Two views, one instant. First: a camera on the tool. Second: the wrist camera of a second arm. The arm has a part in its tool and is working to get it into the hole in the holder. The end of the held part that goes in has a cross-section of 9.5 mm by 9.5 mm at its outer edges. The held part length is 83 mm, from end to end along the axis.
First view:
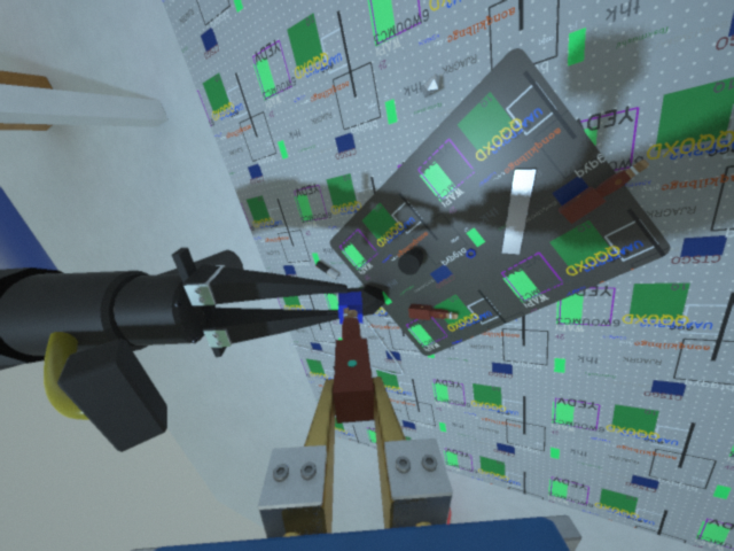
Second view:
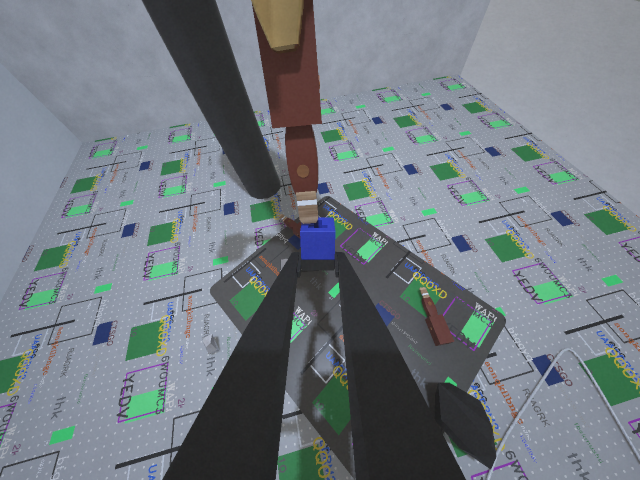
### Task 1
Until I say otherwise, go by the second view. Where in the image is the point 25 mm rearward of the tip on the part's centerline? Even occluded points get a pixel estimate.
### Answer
(304, 172)
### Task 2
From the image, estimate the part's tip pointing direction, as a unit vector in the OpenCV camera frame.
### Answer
[0.09, 0.88, 0.47]
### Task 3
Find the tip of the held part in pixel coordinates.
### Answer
(309, 220)
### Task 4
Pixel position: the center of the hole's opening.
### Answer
(317, 223)
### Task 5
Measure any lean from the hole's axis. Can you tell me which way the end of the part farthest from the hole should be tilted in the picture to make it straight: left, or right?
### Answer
Right
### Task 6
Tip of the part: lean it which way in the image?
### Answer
Left
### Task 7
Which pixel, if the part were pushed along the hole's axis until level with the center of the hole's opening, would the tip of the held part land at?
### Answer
(309, 223)
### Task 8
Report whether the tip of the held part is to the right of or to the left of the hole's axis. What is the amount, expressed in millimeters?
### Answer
4.2 mm left
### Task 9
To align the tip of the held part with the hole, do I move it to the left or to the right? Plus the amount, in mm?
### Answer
4.2 mm right
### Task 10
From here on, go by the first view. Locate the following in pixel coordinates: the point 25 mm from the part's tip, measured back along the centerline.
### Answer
(351, 331)
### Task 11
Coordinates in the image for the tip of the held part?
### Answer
(350, 311)
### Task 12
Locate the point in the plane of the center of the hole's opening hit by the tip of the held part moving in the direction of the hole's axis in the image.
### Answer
(350, 310)
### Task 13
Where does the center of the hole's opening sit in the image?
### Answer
(350, 314)
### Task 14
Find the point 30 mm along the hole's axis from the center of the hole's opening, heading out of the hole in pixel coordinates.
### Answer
(351, 342)
